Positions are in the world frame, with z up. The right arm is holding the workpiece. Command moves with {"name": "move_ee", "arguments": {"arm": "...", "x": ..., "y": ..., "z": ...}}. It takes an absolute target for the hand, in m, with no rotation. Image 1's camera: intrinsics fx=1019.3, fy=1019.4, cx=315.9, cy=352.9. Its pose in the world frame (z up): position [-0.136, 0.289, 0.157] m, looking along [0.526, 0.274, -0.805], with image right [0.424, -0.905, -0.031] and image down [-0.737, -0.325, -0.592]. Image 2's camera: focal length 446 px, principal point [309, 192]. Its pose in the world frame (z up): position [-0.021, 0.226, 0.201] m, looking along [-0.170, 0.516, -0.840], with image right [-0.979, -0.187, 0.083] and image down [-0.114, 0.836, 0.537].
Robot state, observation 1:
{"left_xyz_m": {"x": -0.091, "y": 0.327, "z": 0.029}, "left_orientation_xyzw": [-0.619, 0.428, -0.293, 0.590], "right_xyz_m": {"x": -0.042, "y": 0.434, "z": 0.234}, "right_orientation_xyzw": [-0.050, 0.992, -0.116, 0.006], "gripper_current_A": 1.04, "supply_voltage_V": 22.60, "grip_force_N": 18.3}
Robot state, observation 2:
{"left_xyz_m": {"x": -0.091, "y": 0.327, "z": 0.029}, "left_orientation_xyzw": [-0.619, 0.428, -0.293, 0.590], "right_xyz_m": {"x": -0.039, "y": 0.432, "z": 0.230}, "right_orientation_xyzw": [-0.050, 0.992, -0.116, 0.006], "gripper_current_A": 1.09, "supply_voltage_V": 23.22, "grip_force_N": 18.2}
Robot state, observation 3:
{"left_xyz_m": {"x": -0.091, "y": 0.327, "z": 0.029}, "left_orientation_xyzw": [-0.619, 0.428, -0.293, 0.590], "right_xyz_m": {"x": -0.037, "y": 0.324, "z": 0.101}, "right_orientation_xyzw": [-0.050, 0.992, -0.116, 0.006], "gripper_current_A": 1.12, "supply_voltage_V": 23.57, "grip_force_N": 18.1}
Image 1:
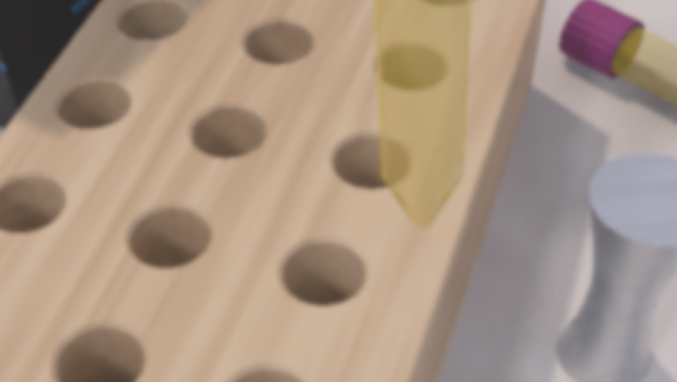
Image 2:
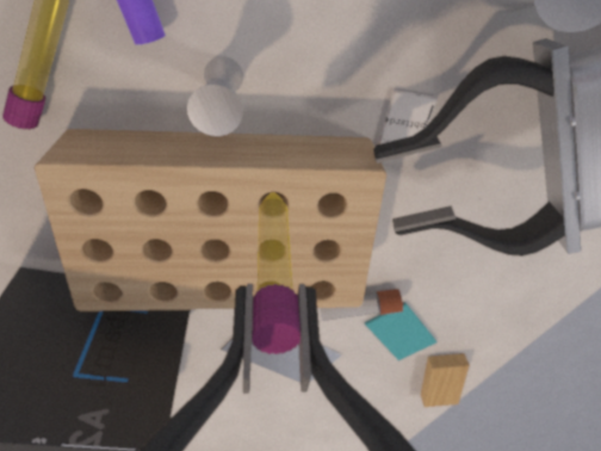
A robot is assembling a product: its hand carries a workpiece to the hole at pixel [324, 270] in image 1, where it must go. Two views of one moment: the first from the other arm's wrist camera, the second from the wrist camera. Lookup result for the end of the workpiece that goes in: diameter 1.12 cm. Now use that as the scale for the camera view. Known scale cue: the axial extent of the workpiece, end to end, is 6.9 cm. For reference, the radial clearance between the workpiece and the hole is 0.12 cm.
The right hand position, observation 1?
{"x": -0.042, "y": 0.434, "z": 0.234}
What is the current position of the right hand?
{"x": -0.037, "y": 0.324, "z": 0.101}
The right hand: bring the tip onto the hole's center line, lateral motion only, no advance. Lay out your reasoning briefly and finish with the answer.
Now at {"x": -0.037, "y": 0.324, "z": 0.101}
Move by {"x": -0.003, "y": 0.015, "z": 0.000}
x: -0.037 - 0.003 = -0.040
y: 0.324 + 0.015 = 0.339
z: 0.101 + 0.000 = 0.101
Answer: {"name": "move_ee", "arguments": {"arm": "right", "x": -0.040, "y": 0.339, "z": 0.101}}
